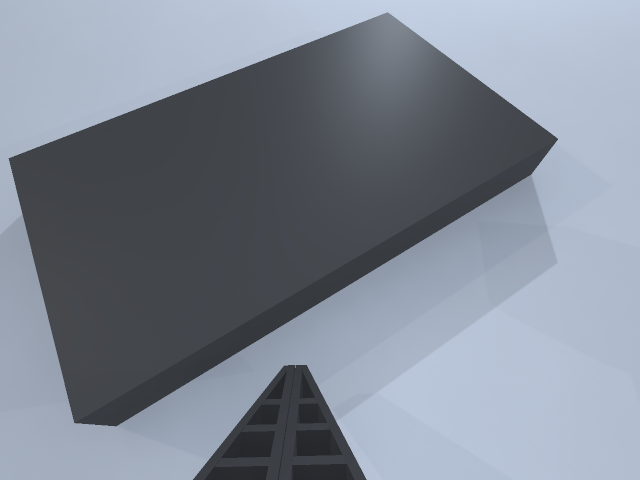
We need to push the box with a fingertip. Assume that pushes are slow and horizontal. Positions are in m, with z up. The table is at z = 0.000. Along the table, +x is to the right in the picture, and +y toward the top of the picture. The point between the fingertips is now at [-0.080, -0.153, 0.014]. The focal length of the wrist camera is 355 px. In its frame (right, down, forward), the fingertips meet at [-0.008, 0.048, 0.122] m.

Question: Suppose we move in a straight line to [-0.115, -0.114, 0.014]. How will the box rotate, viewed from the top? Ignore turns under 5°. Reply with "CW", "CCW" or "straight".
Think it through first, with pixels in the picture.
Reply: The push goes from [295, 378] to [211, 274].
In the picture, it goes mostly up.
The center of mass is at [286, 166].
The push's line passes left of the center of mass.
Pushing up, left of the center of mass, turns it clockwise.
Answer: CW

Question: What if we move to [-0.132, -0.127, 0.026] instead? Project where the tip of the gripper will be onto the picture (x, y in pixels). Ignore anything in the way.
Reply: [149, 297]

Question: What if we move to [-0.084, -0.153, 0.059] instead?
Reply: [263, 348]

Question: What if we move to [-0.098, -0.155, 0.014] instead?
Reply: [244, 385]
